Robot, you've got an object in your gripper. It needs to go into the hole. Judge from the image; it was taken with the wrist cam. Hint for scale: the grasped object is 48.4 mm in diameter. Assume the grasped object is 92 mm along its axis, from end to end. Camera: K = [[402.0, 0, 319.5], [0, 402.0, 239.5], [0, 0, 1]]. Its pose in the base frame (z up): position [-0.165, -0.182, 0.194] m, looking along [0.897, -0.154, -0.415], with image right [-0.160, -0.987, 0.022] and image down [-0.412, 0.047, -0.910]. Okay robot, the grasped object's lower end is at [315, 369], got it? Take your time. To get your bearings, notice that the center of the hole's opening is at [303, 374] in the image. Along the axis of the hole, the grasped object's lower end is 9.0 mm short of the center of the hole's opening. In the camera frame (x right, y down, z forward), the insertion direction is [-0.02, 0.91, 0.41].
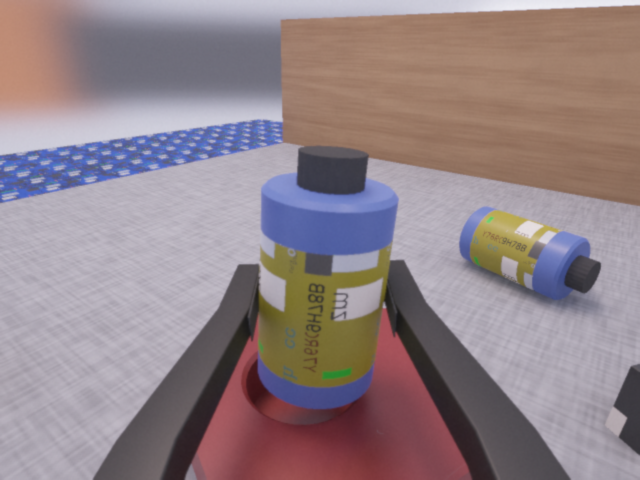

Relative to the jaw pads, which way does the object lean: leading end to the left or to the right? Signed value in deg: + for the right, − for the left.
-6
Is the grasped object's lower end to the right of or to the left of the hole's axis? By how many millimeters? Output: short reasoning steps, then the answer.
Leading end at [315, 369], hole at [303, 374]
Gap along the axis ≈ 9.0 mm
Pushed straight in, it lands at [314, 385]
Its miss has a component of 11.8 px to the right
Scale that way ≈ 2.26 px/mm
Offset = 11.8 / 2.26 = 5.2 mm
Answer: 5.2 mm right
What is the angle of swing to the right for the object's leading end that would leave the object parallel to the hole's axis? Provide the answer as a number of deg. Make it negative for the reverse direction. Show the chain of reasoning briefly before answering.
Leading end at [315, 369]
50 mm back along its center line: [324, 262]
If it were straight, that would be at [317, 265]
The difference has a component of 6.8 px to the right
At about 2.65 px/mm, that's 6.8 / 2.65 = 2.6 mm
Its rear end leans asin(2.6 / 50) = 3° that way, so its leading end points to the left
Answer: 3
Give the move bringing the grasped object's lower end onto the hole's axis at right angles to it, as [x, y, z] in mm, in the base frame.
[7.4, 4.2, 0.0]
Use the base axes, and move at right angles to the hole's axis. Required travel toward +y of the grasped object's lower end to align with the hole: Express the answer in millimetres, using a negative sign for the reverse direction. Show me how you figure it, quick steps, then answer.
Move to the right ≈ -5.2 mm, along [-0.14, -0.99, 0.00]
Move away from the viewer ≈ 6.7 mm, along [0.99, -0.14, 0.00]
y: -5.2 × -0.99 + 6.7 × -0.14 = 4.2 mm
Answer: 4.2
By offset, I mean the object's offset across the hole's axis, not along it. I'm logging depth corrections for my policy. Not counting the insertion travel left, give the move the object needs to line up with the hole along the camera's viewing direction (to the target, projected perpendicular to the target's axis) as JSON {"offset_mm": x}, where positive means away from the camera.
{"offset_mm": 6.7}
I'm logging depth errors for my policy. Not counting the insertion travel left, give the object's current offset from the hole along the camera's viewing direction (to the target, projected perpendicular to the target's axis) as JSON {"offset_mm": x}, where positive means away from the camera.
{"offset_mm": -6.7}
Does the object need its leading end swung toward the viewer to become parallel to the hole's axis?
no
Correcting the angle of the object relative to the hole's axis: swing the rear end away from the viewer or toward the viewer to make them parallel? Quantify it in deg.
3° toward
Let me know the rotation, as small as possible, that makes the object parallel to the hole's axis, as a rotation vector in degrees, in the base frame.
[-3, -2, 0]
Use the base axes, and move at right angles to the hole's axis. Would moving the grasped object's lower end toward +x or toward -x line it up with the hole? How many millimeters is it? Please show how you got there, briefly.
Move to the right ≈ -5.2 mm, along [-0.14, -0.99, 0.00]
Move away from the viewer ≈ 6.7 mm, along [0.99, -0.14, 0.00]
x: -5.2 × -0.14 + 6.7 × 0.99 = 7.4 mm
Answer: 7.4 mm +x
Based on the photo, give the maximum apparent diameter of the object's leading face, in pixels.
105
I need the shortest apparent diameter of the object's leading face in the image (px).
70
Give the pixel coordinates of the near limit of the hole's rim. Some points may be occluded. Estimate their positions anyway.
[301, 421]
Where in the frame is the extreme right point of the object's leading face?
[366, 371]
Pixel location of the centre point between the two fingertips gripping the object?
[321, 272]
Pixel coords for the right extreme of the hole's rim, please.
[359, 374]
